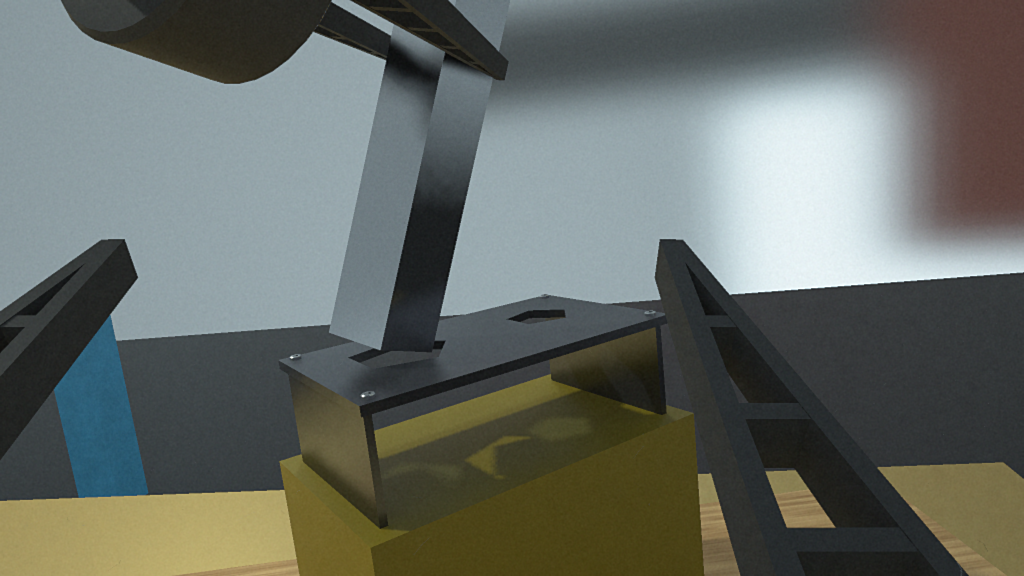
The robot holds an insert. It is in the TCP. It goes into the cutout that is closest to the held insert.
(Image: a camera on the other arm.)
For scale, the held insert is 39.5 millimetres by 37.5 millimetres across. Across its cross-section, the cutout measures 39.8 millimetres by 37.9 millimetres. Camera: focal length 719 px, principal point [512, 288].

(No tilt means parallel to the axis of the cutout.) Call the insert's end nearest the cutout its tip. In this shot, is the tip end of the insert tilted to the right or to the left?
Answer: It's tilted to the left.
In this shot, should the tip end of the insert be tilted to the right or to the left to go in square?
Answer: It should be tilted to the right.
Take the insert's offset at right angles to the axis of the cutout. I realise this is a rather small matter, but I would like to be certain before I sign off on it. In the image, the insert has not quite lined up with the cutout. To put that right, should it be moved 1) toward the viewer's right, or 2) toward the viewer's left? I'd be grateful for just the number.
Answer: 1
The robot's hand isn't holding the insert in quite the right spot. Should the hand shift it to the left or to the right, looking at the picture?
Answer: It should shift it to the right.
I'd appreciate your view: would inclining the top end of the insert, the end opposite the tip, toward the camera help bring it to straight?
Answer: Yes
